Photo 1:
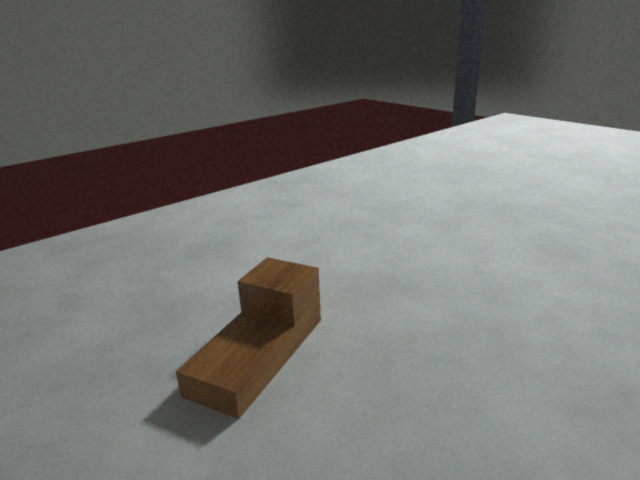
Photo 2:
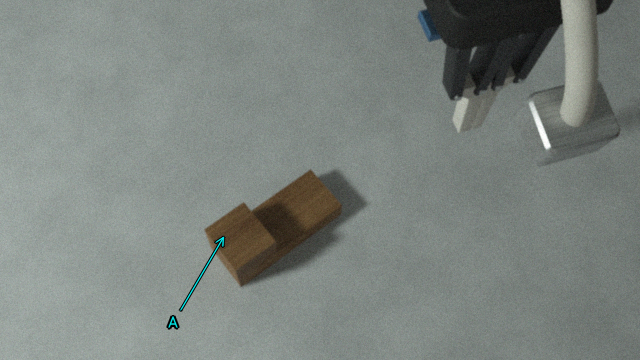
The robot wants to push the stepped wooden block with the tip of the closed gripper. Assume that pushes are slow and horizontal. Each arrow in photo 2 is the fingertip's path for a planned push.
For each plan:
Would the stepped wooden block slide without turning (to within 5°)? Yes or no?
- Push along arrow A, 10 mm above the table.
No
